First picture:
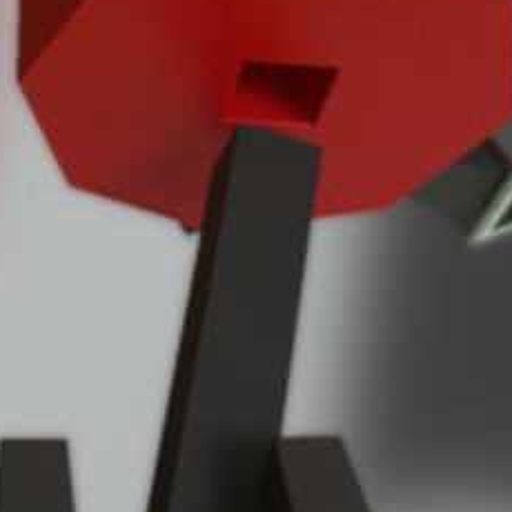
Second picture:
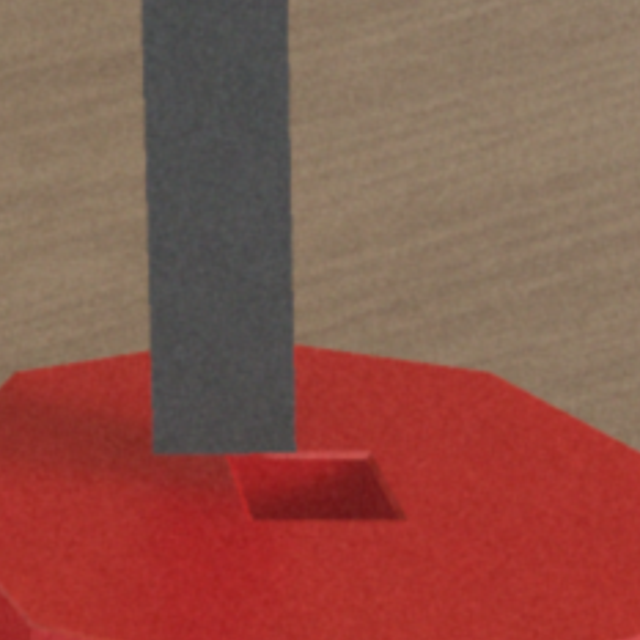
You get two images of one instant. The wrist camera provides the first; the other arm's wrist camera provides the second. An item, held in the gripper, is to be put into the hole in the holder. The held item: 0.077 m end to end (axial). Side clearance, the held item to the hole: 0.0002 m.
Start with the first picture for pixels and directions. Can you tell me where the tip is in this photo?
[266, 156]
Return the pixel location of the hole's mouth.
[278, 95]
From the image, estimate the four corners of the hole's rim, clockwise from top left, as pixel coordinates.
[243, 63], [336, 70], [311, 126], [223, 120]
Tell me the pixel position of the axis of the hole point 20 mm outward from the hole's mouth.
[298, 280]
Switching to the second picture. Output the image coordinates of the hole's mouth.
[312, 484]
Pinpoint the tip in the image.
[222, 437]
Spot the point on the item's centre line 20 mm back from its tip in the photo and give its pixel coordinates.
[214, 97]
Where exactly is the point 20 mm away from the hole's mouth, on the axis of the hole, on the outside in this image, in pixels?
[334, 158]
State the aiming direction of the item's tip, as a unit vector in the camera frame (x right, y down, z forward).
[0.04, 0.99, 0.10]
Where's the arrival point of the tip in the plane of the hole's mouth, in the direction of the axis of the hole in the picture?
[219, 484]
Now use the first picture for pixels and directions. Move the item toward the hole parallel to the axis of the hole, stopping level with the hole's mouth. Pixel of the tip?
[263, 131]
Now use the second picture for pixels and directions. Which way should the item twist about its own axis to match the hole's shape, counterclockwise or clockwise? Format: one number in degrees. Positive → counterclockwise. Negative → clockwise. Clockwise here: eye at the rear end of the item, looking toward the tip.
7.0
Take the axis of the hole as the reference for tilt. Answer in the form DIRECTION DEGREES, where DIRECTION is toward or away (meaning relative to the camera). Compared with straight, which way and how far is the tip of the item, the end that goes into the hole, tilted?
toward 11.2
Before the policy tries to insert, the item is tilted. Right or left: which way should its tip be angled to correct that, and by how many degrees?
Left, 4.4 degrees
